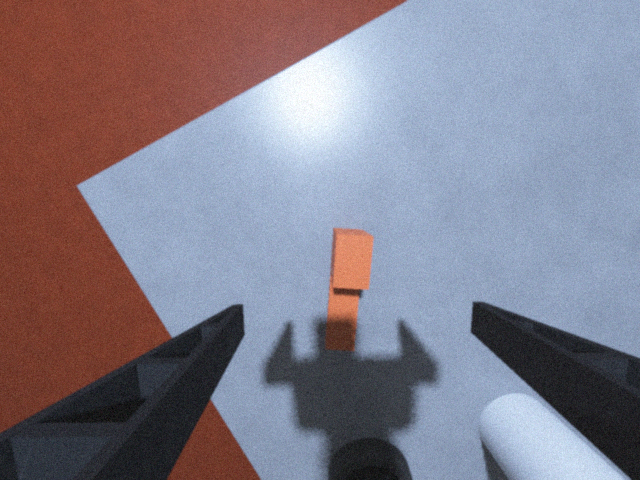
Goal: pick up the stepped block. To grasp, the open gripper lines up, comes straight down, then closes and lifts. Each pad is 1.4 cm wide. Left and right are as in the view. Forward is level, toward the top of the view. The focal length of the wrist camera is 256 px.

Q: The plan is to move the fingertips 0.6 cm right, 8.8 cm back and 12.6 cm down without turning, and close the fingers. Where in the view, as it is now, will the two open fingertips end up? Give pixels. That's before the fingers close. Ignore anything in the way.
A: (292, 347) and (394, 346)

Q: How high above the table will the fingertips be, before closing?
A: 1.7 cm

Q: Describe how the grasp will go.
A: The fingers miss it, and close on air.

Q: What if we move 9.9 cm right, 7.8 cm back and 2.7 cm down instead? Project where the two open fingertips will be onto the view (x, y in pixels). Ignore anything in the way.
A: (434, 426) and (604, 424)

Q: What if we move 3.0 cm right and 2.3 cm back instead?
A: (313, 368) and (534, 366)

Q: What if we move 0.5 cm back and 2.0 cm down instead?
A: (256, 311) and (447, 309)

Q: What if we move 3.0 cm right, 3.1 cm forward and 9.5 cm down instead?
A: (316, 227) and (441, 225)
